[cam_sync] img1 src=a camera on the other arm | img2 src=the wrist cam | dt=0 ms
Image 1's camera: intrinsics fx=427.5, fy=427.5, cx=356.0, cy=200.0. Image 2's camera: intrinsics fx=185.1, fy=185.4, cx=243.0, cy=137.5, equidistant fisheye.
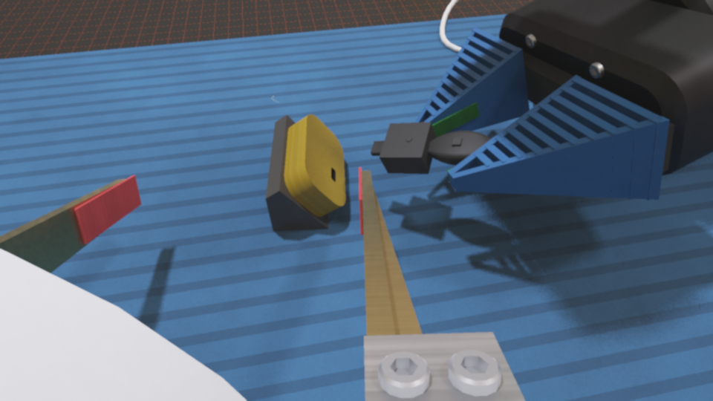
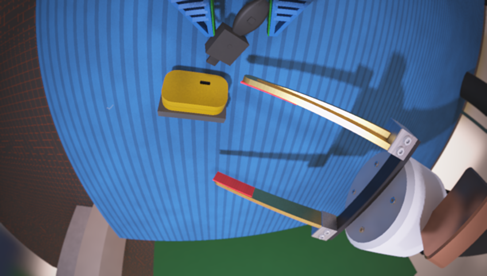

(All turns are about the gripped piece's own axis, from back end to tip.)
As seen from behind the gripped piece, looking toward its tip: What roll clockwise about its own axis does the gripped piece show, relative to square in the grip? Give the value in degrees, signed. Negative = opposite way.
-14.7
